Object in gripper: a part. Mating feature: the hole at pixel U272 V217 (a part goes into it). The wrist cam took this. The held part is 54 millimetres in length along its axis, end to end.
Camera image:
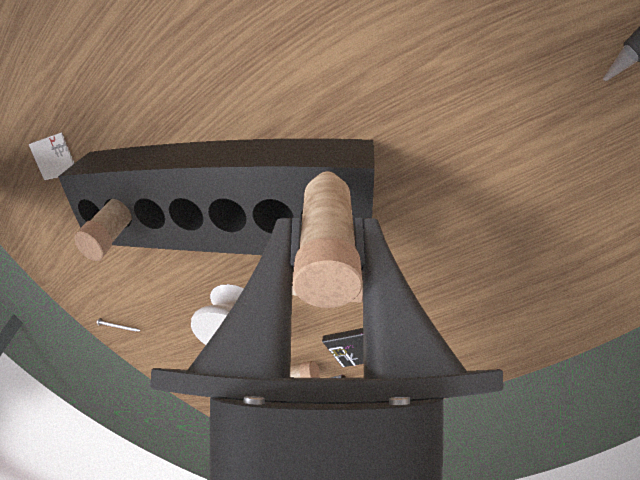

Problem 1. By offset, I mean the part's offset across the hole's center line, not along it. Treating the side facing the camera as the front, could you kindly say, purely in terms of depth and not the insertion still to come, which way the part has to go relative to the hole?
Toward the back
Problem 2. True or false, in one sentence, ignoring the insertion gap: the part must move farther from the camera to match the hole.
True, it must move farther from the camera.
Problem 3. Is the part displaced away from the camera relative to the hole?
No
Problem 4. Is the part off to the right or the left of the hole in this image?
The right
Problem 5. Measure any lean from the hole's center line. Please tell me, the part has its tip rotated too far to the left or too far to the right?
Too far to the left.
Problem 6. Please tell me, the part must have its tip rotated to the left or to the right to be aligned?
To the right.
